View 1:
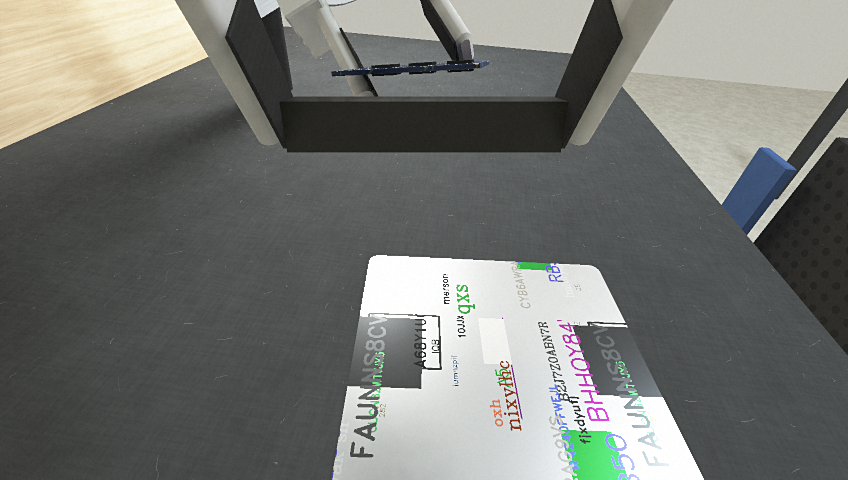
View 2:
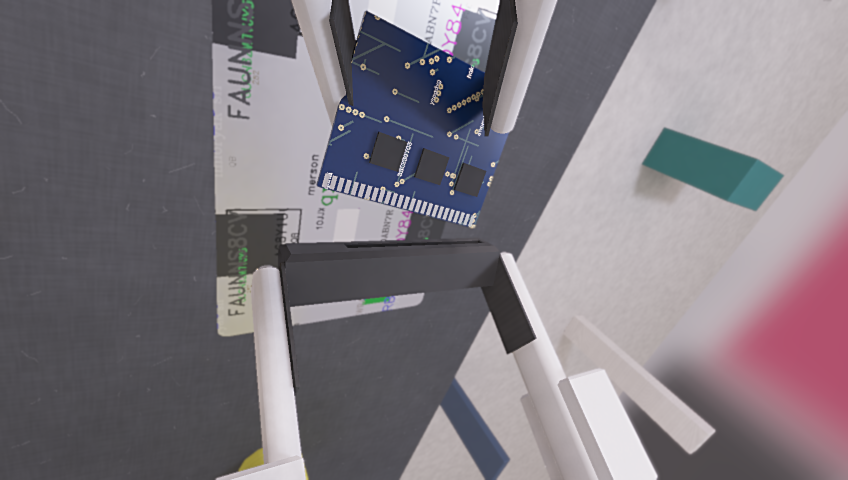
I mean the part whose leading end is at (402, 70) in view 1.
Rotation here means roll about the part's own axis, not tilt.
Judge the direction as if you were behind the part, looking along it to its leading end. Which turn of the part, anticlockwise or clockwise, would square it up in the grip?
clockwise
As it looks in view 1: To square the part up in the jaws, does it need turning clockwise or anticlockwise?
anticlockwise
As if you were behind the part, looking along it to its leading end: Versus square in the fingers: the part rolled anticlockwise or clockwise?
anticlockwise
